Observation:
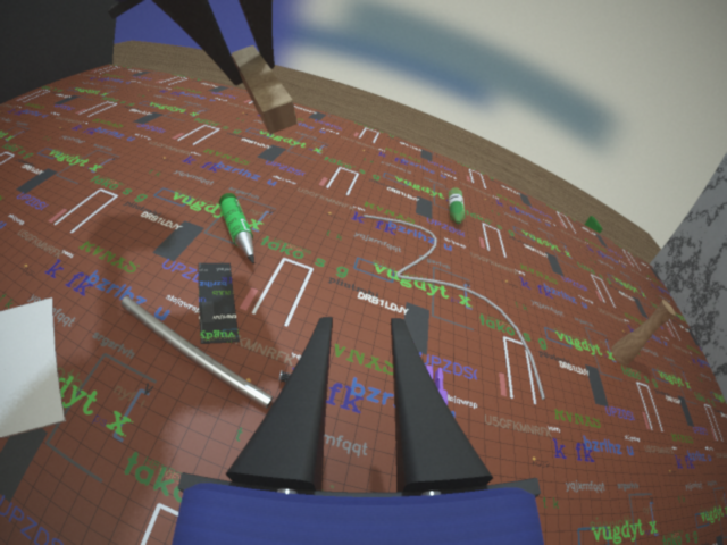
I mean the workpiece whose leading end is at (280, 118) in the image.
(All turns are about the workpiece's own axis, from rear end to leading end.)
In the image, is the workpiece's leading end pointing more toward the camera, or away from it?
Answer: toward
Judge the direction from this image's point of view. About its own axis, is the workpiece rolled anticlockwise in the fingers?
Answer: no
